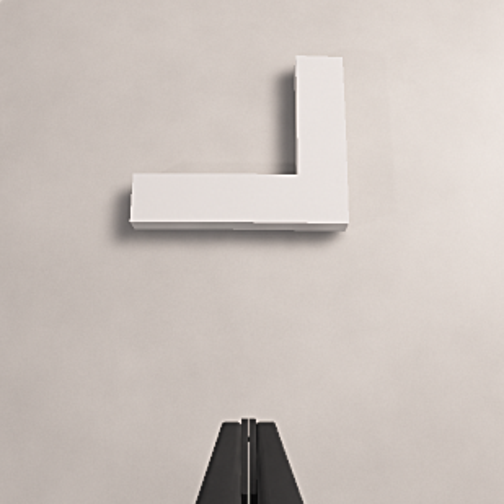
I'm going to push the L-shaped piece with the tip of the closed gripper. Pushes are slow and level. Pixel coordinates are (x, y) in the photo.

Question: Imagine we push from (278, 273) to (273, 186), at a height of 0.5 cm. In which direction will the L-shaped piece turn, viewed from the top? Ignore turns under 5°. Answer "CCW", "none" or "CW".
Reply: none
